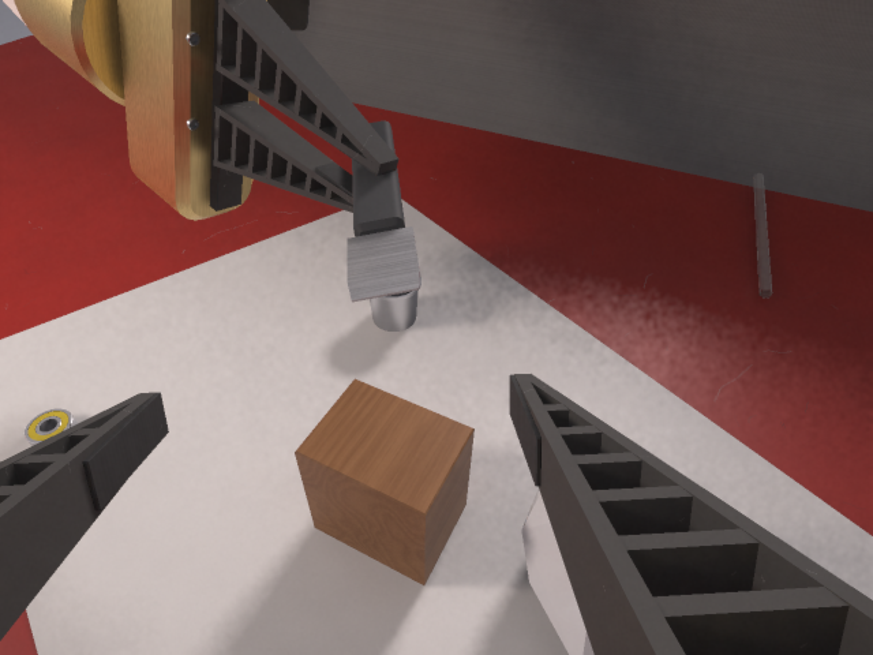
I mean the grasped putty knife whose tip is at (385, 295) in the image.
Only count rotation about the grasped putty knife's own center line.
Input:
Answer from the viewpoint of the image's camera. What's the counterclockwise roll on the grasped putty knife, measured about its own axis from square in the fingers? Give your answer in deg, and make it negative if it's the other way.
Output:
24
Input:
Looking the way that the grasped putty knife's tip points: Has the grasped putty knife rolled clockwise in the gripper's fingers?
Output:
yes
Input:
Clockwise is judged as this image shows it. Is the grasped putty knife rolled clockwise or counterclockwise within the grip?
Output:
counterclockwise
